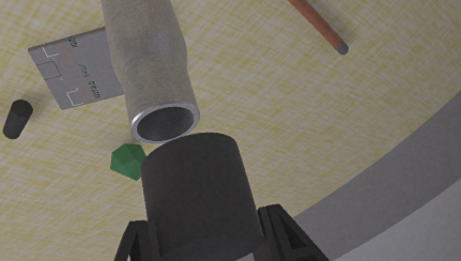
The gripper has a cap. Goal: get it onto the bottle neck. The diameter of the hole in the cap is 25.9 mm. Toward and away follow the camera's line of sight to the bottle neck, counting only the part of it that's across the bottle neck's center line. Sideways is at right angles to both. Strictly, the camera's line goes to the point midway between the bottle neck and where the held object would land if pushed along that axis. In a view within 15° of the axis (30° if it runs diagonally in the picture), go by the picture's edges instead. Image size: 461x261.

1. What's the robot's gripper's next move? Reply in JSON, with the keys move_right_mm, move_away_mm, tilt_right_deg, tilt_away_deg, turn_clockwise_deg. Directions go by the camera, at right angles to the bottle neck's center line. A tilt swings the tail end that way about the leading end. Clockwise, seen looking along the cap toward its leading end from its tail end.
{"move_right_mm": -4.7, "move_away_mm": 11.8, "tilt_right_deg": 0, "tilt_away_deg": 0, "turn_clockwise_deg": 0}

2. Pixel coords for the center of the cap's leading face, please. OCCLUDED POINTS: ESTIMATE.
(189, 160)

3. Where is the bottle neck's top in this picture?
(165, 124)

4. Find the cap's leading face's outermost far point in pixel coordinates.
(193, 181)

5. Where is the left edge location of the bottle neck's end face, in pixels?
(132, 133)

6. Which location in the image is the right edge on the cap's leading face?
(237, 146)

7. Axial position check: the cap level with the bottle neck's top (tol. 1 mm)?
no

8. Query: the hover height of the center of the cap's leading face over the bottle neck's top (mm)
22.0 mm

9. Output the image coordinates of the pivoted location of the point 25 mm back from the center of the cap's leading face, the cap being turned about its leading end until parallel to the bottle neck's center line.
(206, 240)

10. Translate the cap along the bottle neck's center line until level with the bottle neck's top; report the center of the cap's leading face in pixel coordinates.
(174, 101)
